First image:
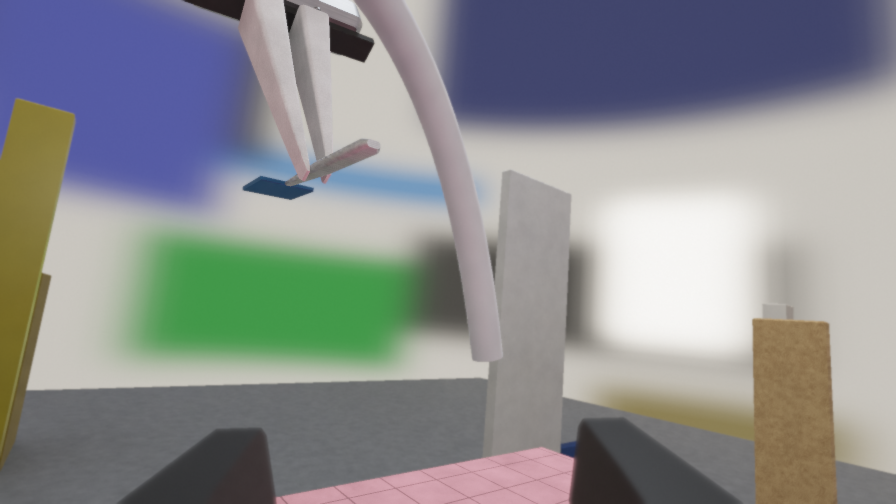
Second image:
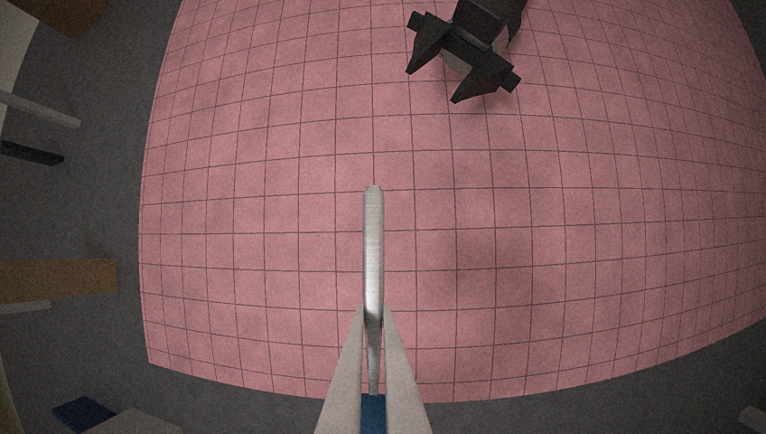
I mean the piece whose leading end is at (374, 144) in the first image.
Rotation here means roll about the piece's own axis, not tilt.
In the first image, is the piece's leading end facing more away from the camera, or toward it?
Toward
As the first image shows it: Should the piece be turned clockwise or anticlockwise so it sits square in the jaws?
Anticlockwise
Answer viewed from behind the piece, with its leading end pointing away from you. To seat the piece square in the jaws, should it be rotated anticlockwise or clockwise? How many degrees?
Clockwise, 5 deg
